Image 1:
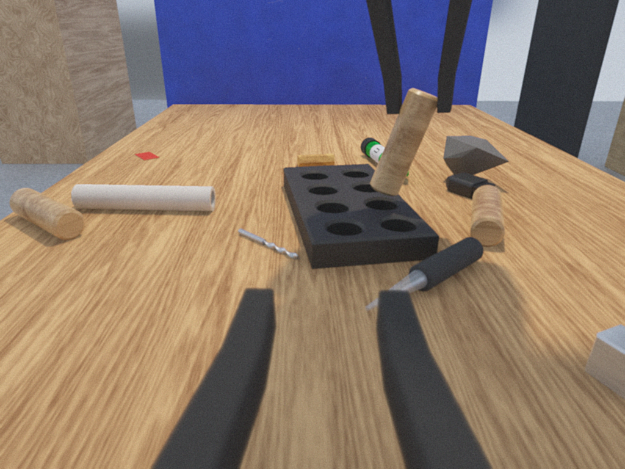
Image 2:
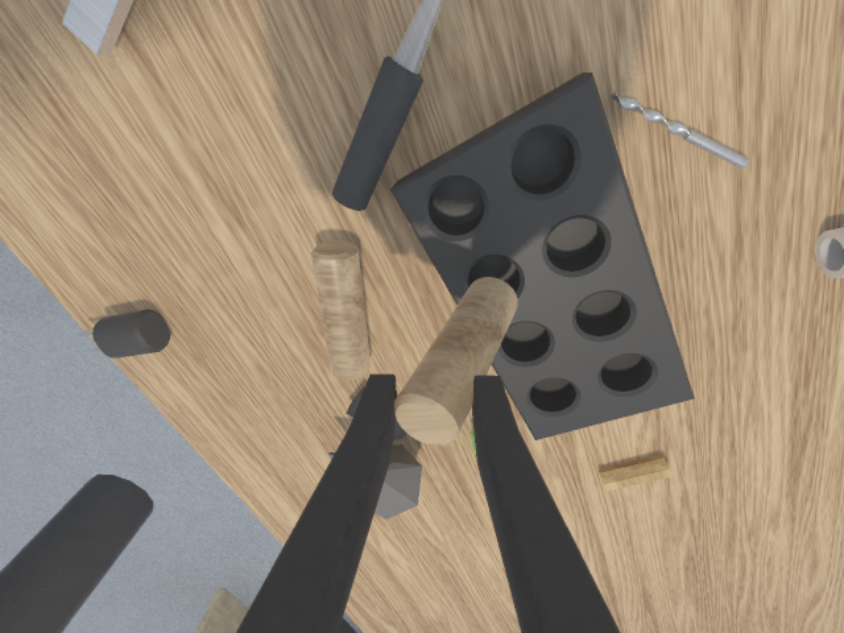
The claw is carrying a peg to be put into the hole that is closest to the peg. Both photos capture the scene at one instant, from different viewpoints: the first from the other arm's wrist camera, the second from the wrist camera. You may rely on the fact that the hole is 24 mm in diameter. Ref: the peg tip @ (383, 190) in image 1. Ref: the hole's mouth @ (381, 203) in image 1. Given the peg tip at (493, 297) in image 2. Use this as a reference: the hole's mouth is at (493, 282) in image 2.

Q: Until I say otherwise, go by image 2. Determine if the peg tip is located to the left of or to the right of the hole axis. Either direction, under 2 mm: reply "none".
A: none

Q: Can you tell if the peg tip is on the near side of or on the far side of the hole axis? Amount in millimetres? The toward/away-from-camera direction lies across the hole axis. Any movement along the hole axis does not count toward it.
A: far side, 2 mm

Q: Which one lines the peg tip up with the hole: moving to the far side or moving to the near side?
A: near side

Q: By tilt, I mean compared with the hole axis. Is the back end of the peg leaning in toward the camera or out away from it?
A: away

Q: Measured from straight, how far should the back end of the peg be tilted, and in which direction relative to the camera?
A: 5.0°, toward the camera
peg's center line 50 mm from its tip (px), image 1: (410, 127)
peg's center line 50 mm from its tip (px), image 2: (451, 371)
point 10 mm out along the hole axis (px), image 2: (493, 292)
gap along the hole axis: 9 mm
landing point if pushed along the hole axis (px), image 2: (493, 287)
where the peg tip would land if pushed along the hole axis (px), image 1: (382, 202)
